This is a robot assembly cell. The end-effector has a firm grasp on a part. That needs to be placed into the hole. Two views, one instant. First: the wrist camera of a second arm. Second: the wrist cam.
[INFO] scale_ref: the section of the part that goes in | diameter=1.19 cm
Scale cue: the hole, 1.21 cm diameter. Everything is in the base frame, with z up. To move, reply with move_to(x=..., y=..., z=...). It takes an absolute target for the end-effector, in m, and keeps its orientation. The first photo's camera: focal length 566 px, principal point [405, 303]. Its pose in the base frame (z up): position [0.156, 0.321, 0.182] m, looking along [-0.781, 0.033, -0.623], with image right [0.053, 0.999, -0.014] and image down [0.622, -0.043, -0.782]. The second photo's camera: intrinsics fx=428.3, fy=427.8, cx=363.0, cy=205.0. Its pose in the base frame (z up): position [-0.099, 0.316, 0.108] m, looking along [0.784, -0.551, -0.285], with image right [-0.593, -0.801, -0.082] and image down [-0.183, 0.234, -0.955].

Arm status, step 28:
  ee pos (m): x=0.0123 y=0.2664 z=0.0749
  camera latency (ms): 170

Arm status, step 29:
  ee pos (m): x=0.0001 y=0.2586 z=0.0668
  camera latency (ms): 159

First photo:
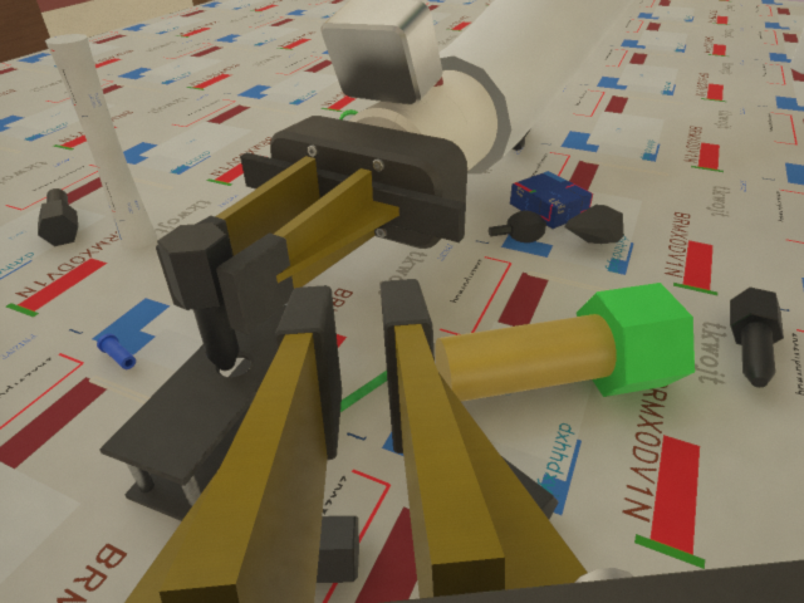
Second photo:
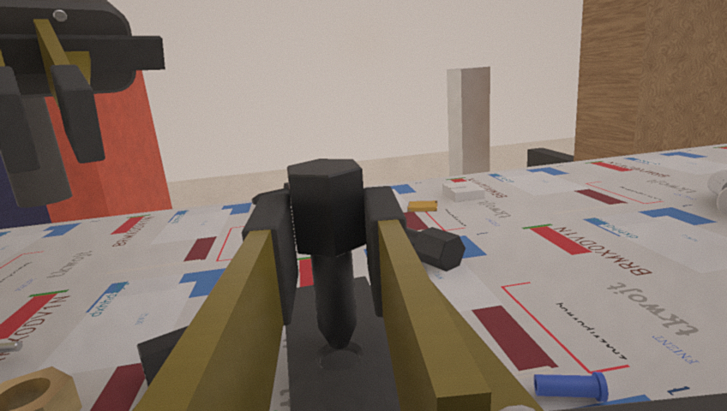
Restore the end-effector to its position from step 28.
move_to(x=0.0123, y=0.2664, z=0.0749)
